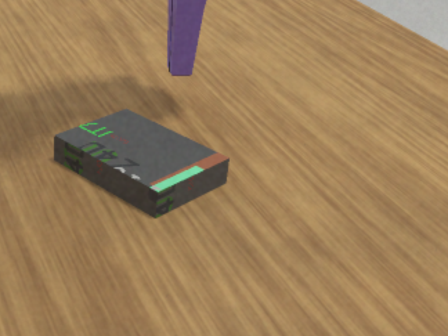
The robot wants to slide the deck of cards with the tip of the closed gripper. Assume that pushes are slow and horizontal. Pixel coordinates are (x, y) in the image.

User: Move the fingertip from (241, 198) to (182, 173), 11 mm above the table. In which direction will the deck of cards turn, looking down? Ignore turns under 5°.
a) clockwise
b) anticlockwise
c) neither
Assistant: c

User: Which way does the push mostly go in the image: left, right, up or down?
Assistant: left
